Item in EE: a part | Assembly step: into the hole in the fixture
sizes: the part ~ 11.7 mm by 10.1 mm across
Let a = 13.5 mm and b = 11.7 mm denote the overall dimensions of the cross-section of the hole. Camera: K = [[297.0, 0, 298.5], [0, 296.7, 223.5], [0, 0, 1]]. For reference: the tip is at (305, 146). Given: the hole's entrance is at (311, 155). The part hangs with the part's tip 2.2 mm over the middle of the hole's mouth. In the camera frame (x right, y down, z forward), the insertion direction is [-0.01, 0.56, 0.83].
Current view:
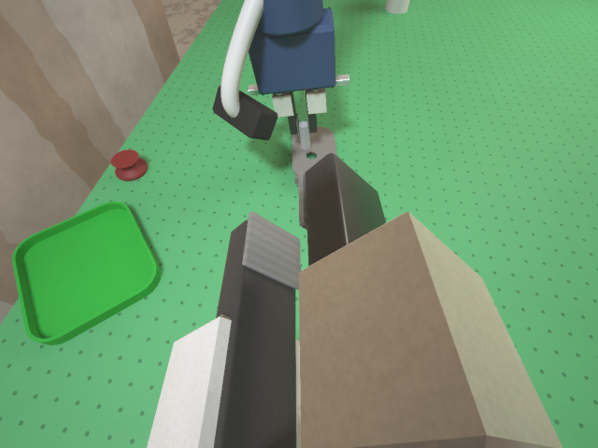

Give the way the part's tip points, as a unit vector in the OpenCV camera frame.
[0.10, 0.56, 0.82]
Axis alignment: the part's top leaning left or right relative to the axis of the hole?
left
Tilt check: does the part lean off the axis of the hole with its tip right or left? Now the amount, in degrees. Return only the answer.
right, 6°
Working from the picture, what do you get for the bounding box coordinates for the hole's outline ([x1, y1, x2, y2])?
[306, 151, 316, 159]
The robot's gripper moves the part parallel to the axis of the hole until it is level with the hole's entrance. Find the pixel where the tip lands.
(305, 148)
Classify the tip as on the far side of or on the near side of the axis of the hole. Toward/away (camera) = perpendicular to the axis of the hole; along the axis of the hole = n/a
far side
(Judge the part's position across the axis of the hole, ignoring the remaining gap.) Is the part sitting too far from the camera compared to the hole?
Yes
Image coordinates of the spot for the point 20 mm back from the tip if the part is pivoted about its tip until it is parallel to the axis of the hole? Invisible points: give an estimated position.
(306, 132)
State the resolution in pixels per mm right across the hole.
0.9
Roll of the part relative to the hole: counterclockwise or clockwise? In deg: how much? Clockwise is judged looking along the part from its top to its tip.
Can't tell exactly from this view: somewhere between 21° clockwise and 12° counterclockwise. A closer look or another angle would help.
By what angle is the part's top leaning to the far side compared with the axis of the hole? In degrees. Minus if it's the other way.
0
